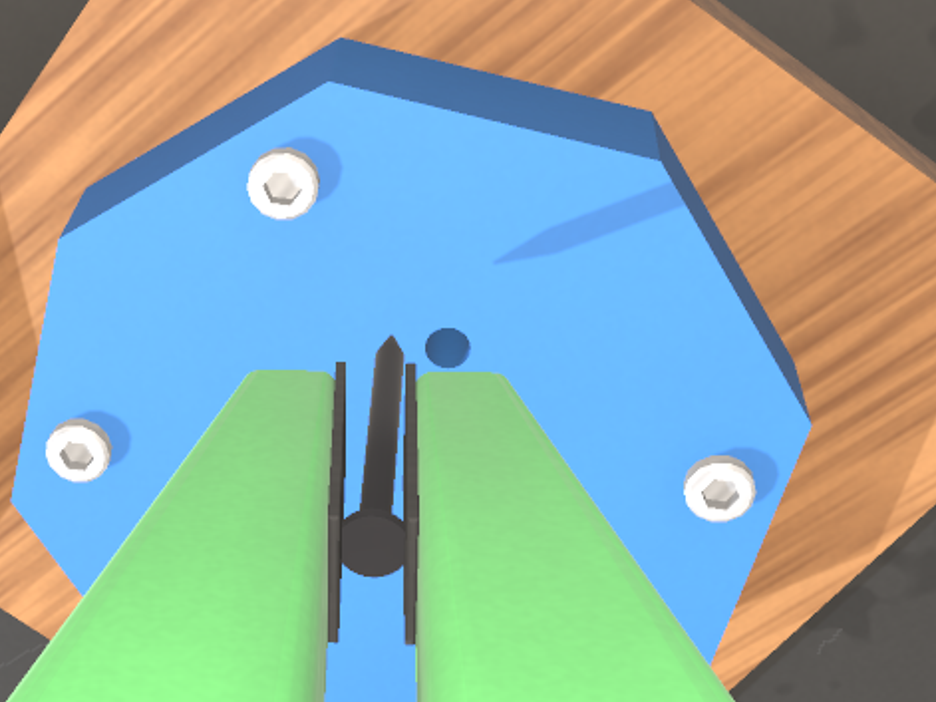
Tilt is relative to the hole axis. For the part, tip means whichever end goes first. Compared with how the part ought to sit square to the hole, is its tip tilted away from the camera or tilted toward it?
Toward it
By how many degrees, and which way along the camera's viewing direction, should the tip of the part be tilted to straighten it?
3.2° away from the camera
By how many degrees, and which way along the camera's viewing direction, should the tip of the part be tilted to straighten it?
3.2° away from the camera
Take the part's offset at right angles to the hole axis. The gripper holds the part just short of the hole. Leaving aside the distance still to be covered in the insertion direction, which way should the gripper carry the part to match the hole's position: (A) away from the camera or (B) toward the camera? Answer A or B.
A
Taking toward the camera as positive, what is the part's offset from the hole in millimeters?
3.8 mm
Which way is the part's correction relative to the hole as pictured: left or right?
Right
